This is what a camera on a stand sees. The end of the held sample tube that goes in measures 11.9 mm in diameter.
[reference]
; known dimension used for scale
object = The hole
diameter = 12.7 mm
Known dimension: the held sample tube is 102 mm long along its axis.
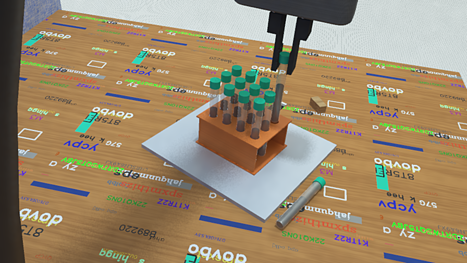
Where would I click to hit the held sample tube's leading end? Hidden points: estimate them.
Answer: (274,120)
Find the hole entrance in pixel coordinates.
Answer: (274,121)
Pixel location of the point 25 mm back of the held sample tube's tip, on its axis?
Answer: (276,105)
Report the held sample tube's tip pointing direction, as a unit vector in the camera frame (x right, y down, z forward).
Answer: [-0.08, 0.79, 0.60]
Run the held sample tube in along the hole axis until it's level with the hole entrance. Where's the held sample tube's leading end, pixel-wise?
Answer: (274,121)
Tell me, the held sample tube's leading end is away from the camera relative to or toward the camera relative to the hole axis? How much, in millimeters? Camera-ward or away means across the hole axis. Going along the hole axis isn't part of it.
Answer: Hard to tell from this view: somewhere between 8.0 mm toward and 3.0 mm away. A closer look or another angle would help.
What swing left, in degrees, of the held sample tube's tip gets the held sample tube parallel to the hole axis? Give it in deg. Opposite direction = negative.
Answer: 0
